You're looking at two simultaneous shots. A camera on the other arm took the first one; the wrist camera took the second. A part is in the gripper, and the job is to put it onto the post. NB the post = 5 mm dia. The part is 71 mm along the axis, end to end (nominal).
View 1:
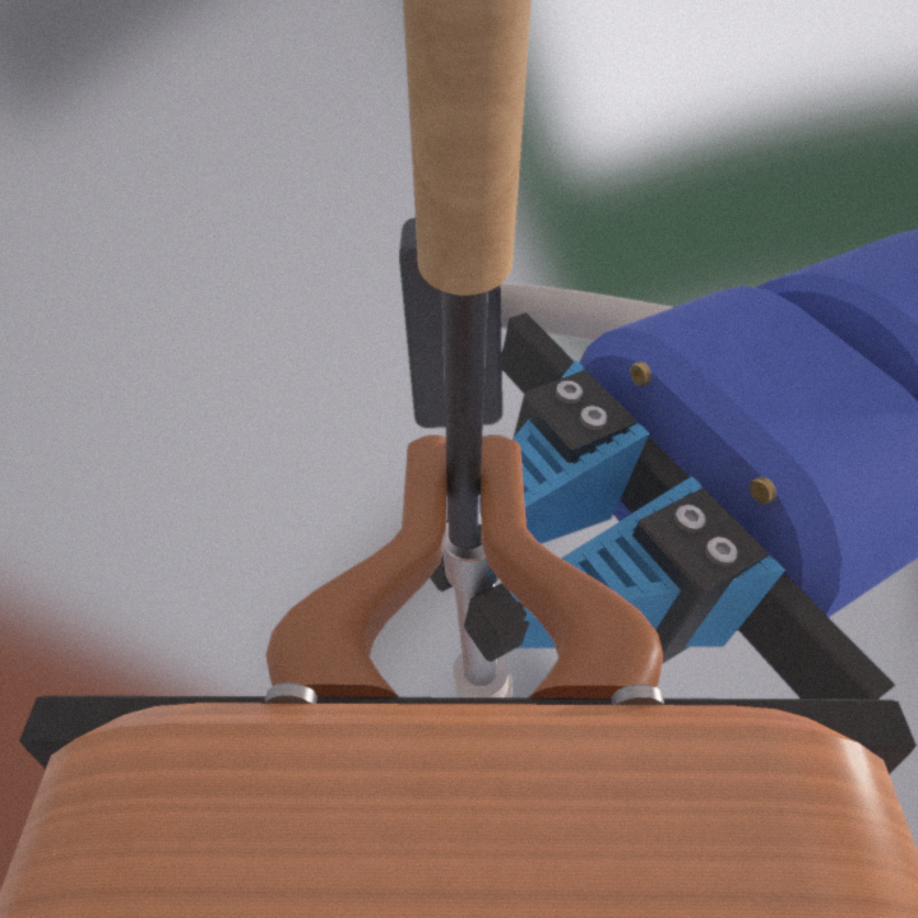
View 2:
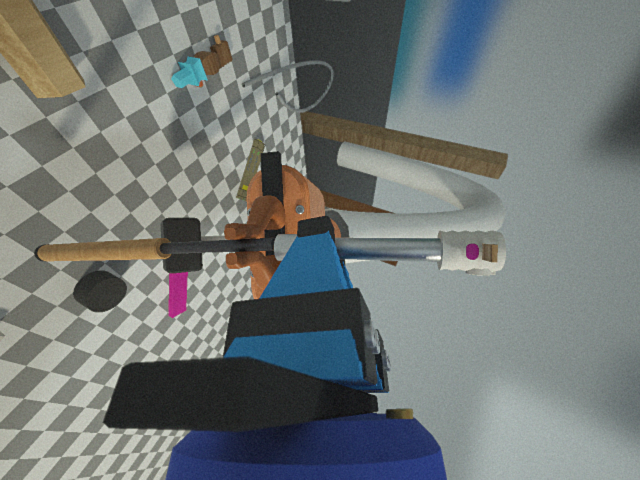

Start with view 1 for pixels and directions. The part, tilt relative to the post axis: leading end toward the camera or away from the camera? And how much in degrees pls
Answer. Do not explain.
5° away
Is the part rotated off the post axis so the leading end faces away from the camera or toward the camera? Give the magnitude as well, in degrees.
5° away
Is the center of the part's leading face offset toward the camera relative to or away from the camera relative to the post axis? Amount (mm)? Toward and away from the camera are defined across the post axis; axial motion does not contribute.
1.4 mm away
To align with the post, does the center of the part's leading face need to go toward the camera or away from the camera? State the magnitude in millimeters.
1.4 mm toward
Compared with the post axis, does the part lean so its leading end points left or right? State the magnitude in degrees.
3° left
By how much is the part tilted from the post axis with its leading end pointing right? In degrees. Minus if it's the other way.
-3
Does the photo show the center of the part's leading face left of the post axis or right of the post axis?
Right
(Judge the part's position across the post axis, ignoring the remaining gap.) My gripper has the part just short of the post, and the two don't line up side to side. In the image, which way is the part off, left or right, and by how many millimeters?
Right, 1.2 mm
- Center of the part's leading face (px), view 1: (470, 535)
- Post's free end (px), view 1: (463, 534)
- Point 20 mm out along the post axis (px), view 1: (463, 587)
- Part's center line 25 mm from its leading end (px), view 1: (475, 606)
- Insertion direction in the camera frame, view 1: [-0.01, -0.56, -0.83]
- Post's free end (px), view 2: (274, 244)
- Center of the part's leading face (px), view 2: (279, 247)
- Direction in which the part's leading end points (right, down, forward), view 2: [-0.96, -0.01, 0.28]
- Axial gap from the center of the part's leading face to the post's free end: 2.7 mm
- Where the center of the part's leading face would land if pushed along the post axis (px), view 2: (272, 247)
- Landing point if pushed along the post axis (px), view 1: (471, 527)
